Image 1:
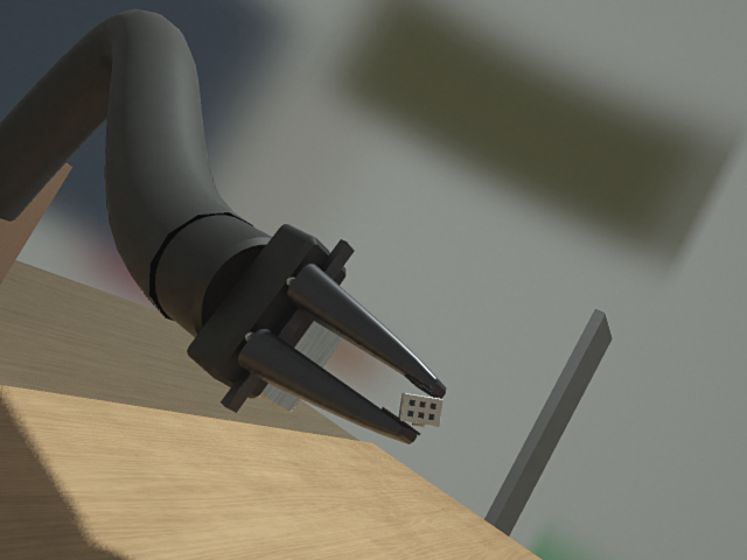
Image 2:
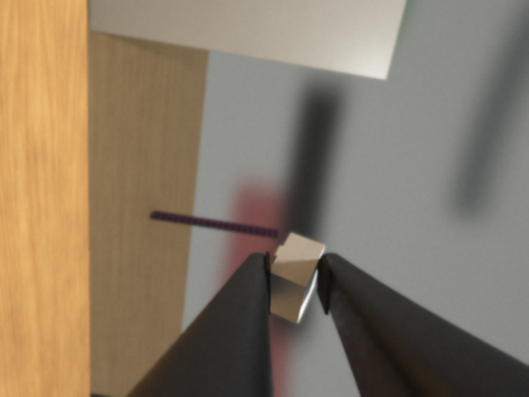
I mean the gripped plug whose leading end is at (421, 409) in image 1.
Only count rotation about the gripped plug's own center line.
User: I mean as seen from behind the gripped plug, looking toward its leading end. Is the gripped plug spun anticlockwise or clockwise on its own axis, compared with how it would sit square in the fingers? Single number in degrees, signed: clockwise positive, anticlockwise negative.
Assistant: 25.8

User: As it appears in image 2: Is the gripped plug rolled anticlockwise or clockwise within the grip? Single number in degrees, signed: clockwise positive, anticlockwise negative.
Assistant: 25.8

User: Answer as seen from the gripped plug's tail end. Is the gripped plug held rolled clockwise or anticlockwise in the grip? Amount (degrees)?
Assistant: Clockwise, 25.8°

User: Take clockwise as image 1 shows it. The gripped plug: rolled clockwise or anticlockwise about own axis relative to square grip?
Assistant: Anticlockwise
